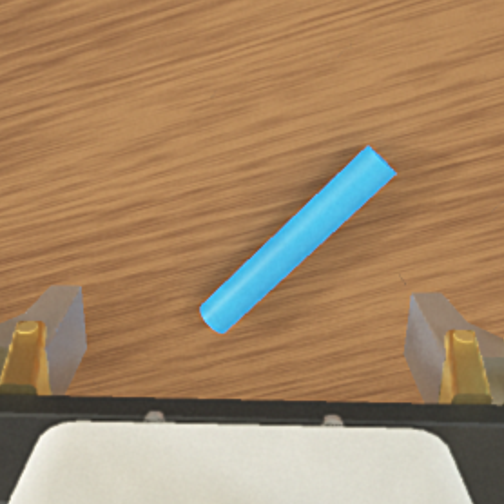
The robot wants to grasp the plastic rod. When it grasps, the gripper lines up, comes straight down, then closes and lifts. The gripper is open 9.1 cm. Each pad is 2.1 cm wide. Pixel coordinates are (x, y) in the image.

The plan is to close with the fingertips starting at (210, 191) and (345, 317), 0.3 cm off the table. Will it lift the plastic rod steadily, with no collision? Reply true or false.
true
